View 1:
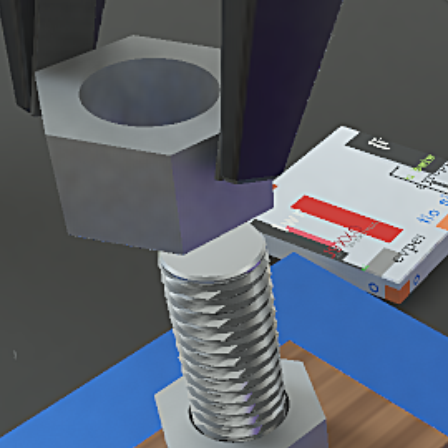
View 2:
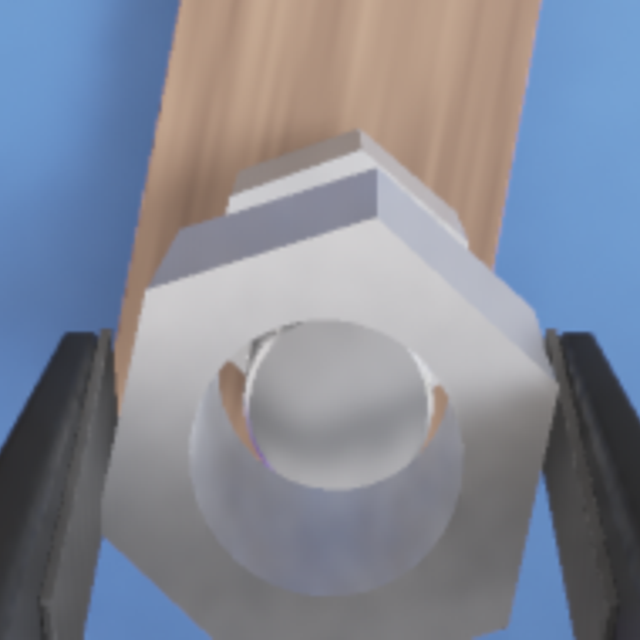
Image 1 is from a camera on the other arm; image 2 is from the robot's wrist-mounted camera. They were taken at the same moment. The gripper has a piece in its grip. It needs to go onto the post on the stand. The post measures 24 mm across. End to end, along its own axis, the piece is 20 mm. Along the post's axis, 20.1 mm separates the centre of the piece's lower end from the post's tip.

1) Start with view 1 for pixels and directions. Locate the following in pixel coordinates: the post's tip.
(211, 245)
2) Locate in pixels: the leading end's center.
(164, 189)
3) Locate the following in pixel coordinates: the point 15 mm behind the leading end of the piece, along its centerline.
(154, 118)
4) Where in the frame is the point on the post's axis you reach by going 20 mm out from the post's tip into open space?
(197, 162)
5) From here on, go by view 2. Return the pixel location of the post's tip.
(338, 406)
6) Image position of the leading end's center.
(334, 371)
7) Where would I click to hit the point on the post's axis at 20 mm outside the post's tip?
(339, 478)
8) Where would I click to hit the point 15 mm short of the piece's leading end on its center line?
(328, 432)
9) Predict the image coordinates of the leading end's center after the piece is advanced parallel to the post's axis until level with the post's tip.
(333, 312)
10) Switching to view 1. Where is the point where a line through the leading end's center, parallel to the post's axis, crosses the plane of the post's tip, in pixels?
(181, 274)
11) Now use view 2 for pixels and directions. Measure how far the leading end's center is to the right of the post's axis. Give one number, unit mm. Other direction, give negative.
-0.4
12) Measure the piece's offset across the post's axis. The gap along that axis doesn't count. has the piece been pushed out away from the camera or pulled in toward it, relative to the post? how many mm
pulled in toward the camera, 11.2 mm
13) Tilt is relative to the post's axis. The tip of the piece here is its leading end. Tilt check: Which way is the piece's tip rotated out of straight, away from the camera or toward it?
The tip is rotated 2° toward the camera.
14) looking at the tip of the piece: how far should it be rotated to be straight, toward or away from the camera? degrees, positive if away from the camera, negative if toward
+2°
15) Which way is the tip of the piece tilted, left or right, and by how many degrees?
Right, 2 degrees
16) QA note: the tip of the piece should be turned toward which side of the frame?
Left
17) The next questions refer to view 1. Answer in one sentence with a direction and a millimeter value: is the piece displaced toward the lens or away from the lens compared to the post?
It is displaced 8.5 mm toward the lens.
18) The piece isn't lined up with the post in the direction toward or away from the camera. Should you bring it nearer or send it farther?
Farther
